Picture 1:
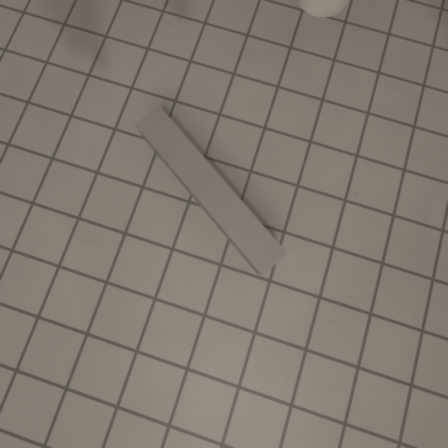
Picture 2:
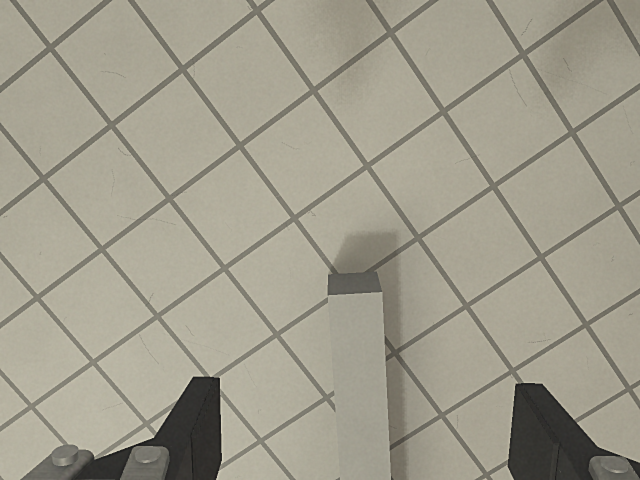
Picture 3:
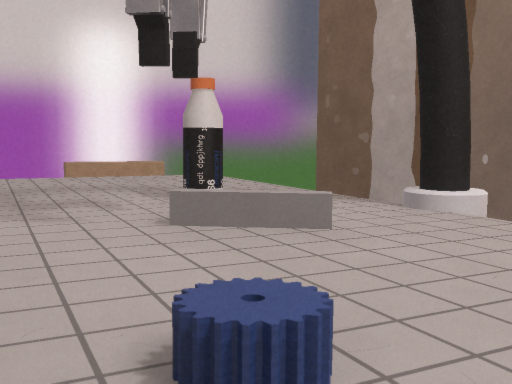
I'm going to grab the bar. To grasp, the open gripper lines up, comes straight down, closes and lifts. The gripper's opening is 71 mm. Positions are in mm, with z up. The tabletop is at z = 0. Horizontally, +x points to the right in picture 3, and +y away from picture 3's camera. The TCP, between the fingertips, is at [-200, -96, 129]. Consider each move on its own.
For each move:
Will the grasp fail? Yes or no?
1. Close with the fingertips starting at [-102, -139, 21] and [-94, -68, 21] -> No
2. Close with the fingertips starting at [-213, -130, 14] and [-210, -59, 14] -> Yes
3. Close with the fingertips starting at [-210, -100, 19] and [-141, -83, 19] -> Yes
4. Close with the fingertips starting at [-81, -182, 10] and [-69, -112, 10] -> Yes
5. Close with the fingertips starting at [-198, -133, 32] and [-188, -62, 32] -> Yes
